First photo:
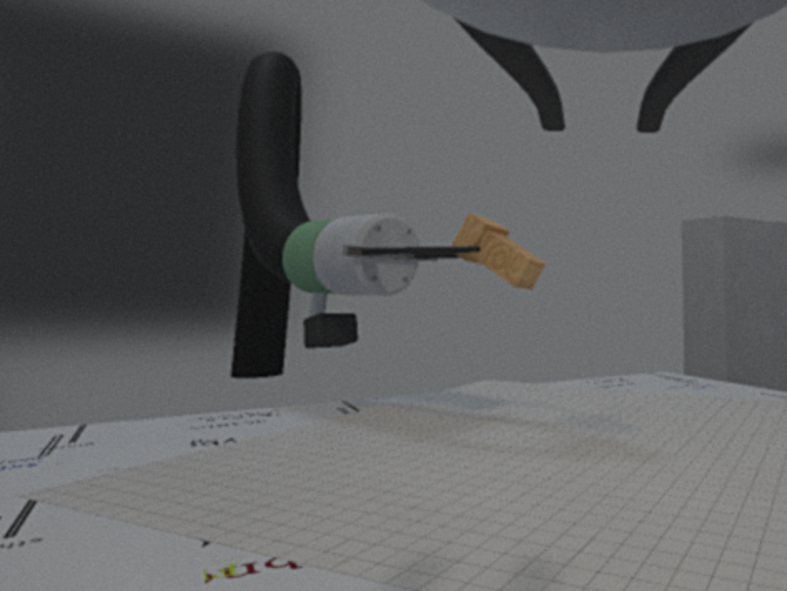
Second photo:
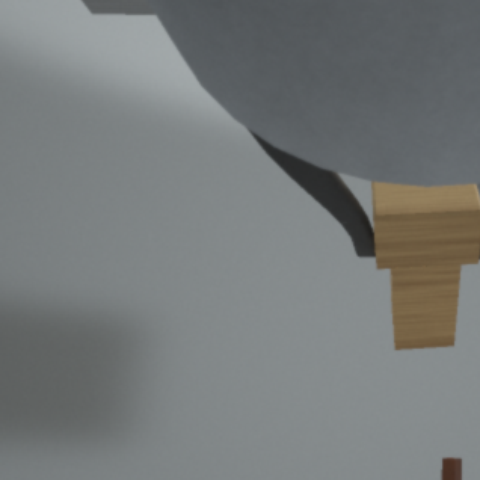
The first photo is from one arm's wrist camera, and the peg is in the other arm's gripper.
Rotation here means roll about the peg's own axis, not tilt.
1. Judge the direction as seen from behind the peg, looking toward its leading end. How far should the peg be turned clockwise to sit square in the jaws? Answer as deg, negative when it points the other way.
+6.2
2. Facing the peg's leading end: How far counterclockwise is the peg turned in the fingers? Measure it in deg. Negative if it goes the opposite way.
-6.2
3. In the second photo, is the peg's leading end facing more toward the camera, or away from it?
away
